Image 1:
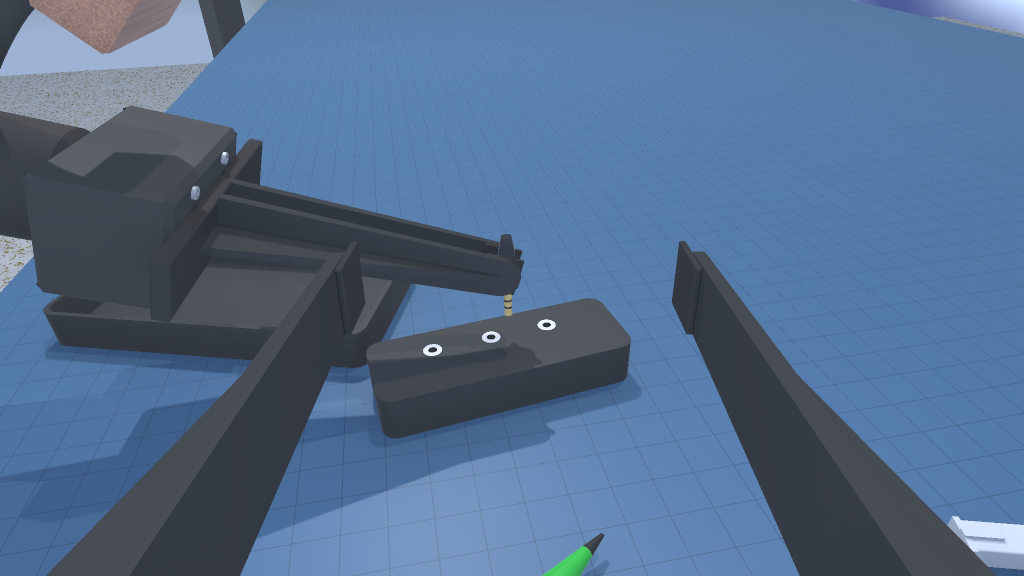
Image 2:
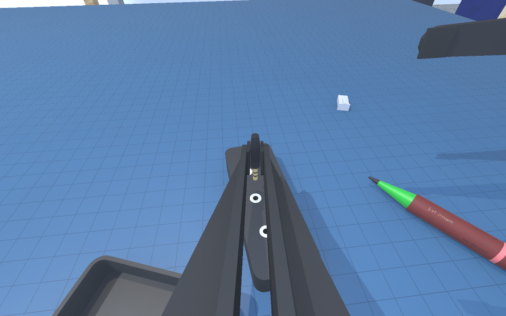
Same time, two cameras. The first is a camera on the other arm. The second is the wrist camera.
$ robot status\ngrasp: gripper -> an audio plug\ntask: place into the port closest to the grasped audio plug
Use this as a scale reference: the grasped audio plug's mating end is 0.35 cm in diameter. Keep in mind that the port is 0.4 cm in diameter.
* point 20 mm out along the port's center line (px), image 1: (489, 300)
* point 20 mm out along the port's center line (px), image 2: (255, 180)
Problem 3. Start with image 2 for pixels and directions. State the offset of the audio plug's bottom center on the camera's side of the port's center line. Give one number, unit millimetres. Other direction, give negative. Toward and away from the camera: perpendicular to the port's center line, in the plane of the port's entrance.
-8.2
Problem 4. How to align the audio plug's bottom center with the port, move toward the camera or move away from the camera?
toward
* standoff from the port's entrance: 11.7 mm
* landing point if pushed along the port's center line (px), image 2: (255, 189)
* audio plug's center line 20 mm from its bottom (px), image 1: (507, 276)
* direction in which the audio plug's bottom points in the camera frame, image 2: [0.01, 0.73, 0.69]
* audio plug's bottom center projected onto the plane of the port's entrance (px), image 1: (509, 335)
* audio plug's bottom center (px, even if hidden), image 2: (255, 178)
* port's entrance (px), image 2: (255, 198)
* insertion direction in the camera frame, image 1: [0.02, 0.84, 0.54]
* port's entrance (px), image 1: (491, 337)
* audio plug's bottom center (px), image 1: (508, 314)
